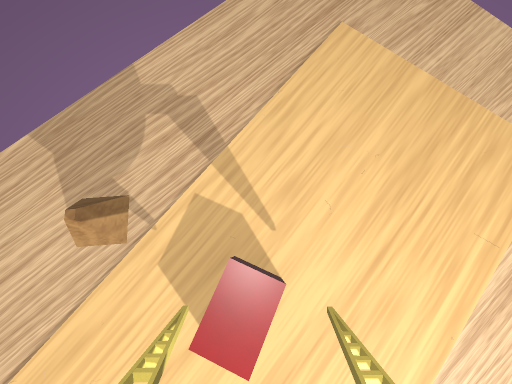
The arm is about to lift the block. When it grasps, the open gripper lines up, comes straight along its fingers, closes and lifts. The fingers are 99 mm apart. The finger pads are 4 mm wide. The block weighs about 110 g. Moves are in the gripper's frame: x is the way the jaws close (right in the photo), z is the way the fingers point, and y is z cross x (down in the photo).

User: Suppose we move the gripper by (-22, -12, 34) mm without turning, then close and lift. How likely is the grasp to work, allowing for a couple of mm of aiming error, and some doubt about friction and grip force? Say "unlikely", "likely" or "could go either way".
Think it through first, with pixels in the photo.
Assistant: Open fingertips: (173, 267) and (289, 268)
Their height above the table: 18 mm
Way in: clear.
The fingers overlap it by 26 mm from their tips.
Width at the pads: 48 mm
Once gripped, the pads press on it about 5° from head-on.
Weight: about 110 g
Center of mass: (240, 308)
The pads can hold that.
Answer: likely
